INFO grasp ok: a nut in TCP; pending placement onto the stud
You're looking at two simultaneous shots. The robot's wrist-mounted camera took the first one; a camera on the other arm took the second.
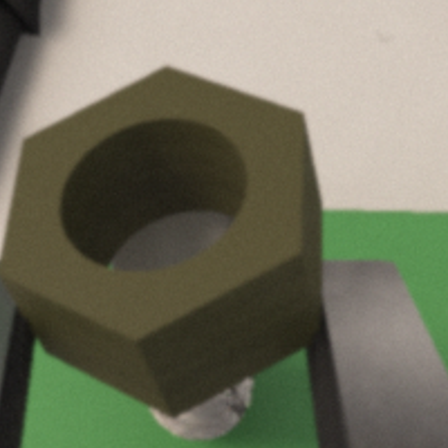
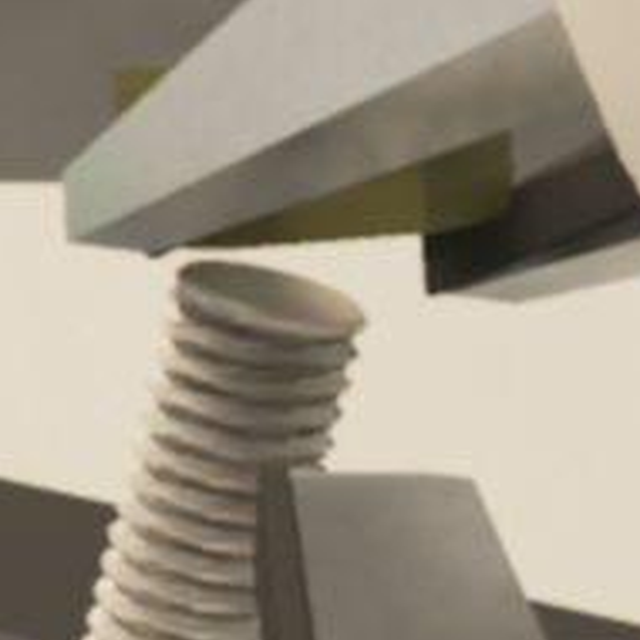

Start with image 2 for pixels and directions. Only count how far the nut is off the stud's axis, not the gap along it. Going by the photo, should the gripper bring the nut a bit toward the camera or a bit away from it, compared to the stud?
A bit away from the camera, 2.5 mm.

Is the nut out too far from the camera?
No

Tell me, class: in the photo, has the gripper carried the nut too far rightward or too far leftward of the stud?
It has carried it too far rightward.

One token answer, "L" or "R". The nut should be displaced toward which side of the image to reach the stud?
L

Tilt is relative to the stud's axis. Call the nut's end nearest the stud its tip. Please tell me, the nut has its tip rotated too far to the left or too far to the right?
Too far to the right.

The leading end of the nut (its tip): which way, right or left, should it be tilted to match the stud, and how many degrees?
Left, 19°

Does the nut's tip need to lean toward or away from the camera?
It needs to lean away from the camera.

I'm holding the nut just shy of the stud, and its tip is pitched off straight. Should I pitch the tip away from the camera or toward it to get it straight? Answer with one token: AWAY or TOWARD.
AWAY
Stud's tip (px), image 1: [187, 259]
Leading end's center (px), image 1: [186, 280]
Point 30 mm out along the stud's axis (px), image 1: [170, 77]
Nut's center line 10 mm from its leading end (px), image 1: [152, 193]
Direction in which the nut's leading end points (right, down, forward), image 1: [0.23, 0.56, 0.80]
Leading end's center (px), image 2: [320, 231]
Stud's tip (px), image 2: [272, 289]
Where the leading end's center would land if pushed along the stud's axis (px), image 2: [300, 306]
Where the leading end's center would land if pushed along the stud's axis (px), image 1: [188, 299]

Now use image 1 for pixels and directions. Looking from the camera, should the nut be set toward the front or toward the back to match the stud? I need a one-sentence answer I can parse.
It should be set toward the back.

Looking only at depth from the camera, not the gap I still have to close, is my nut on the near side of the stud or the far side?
It's on the near side.
